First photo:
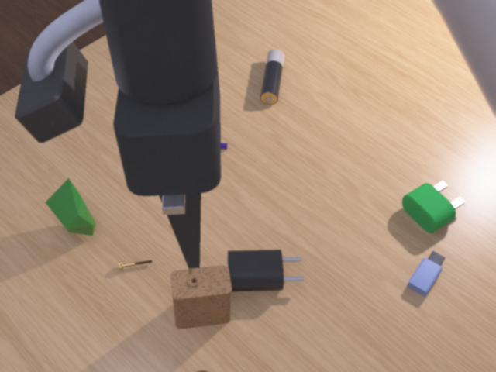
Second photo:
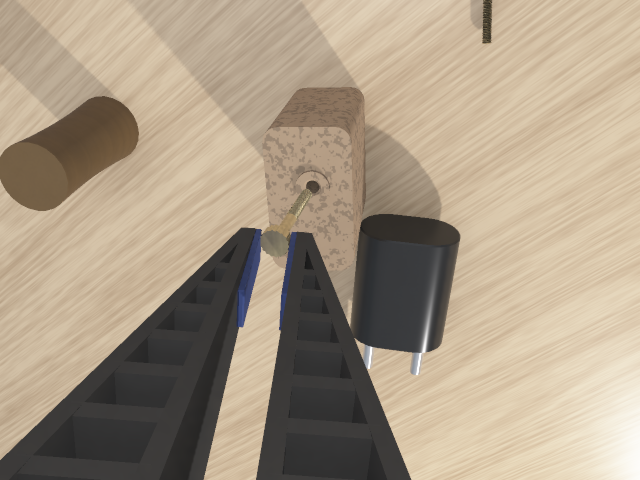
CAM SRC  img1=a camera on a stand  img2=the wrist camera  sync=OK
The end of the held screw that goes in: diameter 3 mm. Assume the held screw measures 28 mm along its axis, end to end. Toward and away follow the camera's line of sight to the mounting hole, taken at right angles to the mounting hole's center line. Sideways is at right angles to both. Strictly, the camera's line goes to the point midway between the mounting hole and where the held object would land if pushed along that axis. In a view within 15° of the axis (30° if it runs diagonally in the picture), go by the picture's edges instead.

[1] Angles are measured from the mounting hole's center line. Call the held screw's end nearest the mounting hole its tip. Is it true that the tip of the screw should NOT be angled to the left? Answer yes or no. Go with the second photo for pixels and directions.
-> no

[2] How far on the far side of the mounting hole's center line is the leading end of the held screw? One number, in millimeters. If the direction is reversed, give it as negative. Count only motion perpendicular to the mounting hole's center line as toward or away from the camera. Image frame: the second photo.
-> -2.4

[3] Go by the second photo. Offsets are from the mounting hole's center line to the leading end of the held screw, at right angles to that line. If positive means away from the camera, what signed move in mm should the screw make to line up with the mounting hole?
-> +2.4 mm

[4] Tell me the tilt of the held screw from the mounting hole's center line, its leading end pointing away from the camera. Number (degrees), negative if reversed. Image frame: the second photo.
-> -5.7

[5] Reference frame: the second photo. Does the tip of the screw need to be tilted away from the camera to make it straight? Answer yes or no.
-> yes

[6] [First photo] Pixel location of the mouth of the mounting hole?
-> (194, 280)

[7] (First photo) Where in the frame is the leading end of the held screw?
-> (190, 273)

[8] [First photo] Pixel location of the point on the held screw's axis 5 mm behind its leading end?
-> (190, 270)

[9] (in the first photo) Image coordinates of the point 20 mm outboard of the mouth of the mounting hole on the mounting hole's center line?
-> (193, 266)

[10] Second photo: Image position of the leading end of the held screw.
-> (306, 193)

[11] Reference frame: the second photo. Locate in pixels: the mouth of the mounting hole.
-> (312, 187)

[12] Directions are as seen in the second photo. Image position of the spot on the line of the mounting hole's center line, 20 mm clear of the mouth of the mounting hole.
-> (300, 216)

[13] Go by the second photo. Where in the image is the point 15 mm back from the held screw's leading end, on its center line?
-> (290, 219)

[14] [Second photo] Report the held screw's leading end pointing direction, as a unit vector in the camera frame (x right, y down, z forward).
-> [0.26, -0.48, 0.84]

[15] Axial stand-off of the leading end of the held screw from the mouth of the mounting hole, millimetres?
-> 10.8 mm

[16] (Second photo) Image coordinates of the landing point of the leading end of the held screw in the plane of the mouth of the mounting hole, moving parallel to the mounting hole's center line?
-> (312, 179)

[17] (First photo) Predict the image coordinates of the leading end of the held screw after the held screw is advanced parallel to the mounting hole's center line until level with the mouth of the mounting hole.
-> (190, 280)
